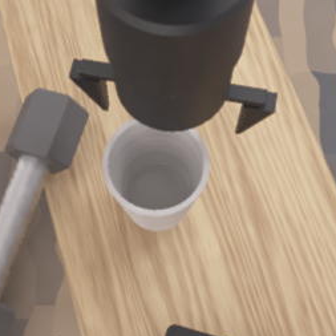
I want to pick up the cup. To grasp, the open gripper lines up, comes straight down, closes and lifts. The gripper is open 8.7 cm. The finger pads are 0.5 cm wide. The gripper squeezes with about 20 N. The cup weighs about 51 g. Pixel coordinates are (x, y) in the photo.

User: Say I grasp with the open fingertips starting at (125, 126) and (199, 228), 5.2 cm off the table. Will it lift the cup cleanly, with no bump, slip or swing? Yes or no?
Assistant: Yes
